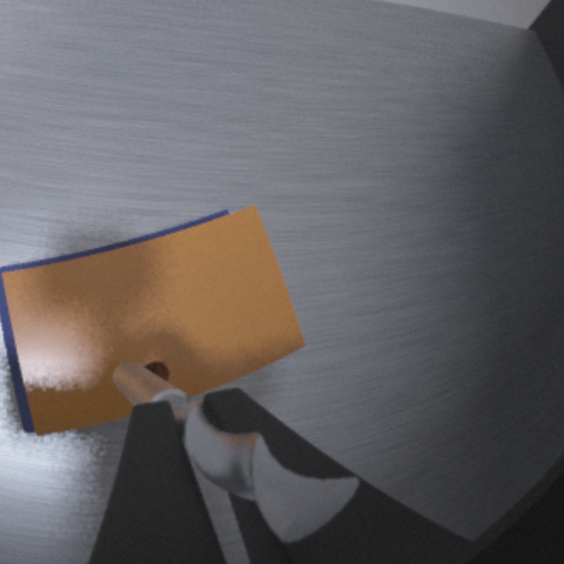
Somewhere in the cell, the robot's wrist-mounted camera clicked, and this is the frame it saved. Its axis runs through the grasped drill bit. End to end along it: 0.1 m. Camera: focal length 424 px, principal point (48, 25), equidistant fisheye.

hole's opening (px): (155, 375)
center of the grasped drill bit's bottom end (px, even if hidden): (128, 375)
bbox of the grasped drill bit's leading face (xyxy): [115, 363, 140, 386]
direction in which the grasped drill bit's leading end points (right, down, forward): [-0.02, 0.58, 0.81]
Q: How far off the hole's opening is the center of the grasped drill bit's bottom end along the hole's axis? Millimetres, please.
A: Unclear from nearly end-on: about 2 to 19 mm. A look from the side would settle it.
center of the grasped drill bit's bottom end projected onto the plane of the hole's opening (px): (121, 370)
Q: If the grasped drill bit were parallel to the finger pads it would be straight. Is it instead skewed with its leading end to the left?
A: yes
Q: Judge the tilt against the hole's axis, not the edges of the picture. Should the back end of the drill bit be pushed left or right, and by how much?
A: Left, 3°
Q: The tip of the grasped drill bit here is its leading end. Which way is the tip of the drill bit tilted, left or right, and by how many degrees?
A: Left, 3 degrees
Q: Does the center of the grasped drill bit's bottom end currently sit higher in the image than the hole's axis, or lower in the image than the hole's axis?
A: higher
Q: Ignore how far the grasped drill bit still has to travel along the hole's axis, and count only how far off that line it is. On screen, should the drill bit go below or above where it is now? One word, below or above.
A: below
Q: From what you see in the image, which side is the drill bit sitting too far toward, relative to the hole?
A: The left
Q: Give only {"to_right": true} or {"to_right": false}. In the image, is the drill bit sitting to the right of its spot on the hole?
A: {"to_right": false}
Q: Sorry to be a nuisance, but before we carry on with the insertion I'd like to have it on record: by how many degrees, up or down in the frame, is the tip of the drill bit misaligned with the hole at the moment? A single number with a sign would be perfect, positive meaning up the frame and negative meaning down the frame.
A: +5°
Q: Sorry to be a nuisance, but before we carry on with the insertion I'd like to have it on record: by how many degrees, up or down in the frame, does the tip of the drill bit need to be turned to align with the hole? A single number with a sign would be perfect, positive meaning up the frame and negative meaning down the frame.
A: -5°
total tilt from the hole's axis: 6°
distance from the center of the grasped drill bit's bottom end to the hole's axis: 12.1 mm
